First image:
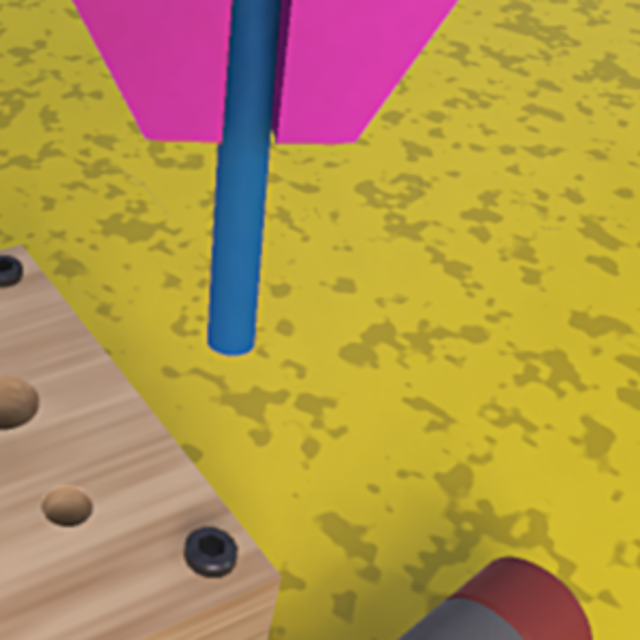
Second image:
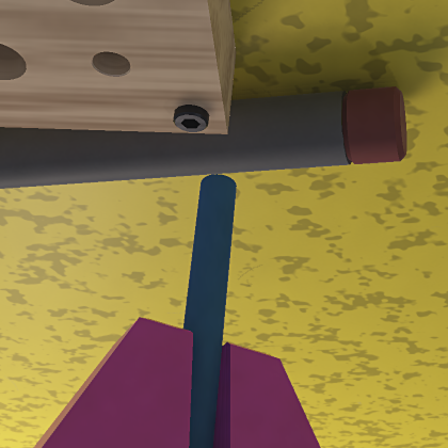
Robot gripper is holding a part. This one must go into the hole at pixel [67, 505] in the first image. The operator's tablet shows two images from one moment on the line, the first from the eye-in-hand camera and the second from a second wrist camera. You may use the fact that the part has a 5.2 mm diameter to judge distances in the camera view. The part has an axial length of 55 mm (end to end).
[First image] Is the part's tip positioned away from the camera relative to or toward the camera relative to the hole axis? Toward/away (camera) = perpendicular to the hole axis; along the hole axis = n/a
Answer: away

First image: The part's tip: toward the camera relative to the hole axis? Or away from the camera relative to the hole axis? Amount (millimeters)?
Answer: 8.6 mm away

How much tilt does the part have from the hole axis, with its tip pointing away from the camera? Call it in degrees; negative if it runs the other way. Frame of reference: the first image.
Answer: -7.0

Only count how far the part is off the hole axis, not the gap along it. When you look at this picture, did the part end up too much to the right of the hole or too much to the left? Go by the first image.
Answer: right
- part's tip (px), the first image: (230, 342)
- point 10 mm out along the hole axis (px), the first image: (70, 444)
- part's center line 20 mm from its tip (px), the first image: (241, 176)
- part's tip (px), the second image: (218, 185)
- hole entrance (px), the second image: (111, 64)
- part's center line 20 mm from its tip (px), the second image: (205, 305)
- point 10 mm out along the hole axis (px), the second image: (101, 118)
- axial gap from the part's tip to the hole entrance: 19.6 mm
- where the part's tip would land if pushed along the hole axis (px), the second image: (230, 76)
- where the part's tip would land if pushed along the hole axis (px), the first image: (211, 466)

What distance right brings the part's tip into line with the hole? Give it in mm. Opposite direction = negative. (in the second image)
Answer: -18.1
